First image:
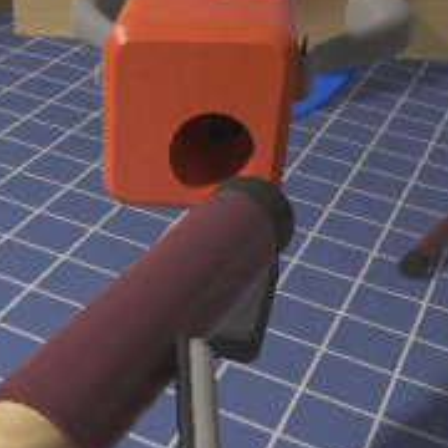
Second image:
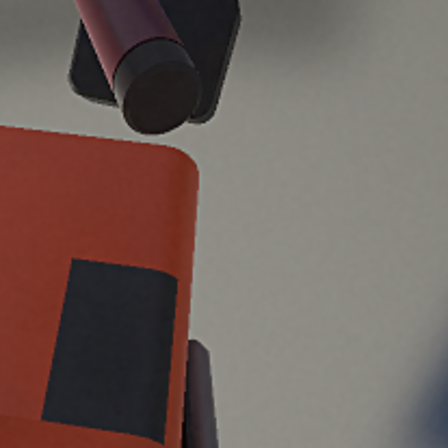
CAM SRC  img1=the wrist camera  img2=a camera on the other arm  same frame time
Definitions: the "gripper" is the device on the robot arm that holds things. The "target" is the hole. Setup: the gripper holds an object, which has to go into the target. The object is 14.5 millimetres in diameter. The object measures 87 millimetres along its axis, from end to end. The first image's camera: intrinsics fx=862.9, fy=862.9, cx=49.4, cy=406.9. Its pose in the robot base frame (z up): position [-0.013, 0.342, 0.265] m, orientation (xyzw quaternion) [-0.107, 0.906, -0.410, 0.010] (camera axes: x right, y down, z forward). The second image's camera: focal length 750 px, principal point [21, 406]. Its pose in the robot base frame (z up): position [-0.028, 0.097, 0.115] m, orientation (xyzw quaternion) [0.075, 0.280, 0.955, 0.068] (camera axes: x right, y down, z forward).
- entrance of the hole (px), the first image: [211, 154]
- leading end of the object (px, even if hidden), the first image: [251, 217]
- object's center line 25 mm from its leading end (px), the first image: [184, 286]
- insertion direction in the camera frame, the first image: [0.20, -0.62, 0.76]
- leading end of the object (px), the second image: [163, 103]
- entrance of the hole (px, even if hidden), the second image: [102, 197]
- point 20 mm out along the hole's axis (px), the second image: [115, 118]
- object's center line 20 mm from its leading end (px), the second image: [134, 42]
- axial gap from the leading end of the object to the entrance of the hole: 29 mm
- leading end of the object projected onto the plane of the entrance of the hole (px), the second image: [150, 214]
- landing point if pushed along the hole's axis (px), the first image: [255, 145]
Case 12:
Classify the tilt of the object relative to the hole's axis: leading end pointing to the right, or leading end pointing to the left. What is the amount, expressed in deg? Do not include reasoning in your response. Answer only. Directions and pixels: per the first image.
20.2 deg right
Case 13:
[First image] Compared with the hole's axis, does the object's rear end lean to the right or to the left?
left
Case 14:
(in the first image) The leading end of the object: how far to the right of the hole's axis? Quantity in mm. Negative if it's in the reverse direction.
8
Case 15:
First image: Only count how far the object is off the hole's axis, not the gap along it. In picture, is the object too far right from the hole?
Yes
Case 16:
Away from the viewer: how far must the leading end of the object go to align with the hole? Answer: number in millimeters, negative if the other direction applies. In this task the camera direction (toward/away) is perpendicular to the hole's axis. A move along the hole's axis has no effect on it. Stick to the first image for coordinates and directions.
2
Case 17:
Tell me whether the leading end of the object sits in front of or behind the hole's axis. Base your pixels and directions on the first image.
in front
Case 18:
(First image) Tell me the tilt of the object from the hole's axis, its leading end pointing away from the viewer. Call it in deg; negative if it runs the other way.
1.3
